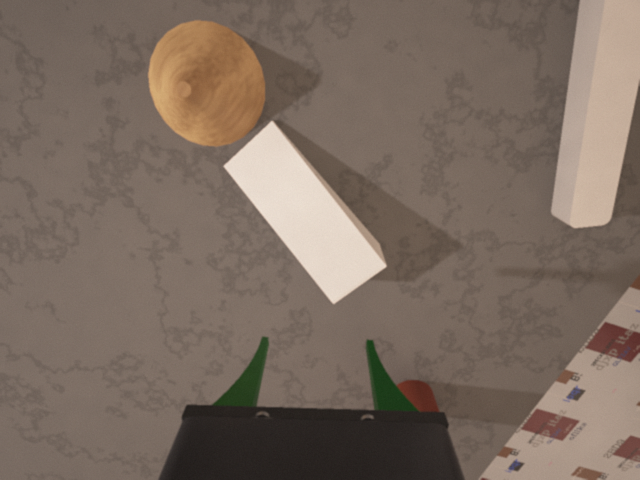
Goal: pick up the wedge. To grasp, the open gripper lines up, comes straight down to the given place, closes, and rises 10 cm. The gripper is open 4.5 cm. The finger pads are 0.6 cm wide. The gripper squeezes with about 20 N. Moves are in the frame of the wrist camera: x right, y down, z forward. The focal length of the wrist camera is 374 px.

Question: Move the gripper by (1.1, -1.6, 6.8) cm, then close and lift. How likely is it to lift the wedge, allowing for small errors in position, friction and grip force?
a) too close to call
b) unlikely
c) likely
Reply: b
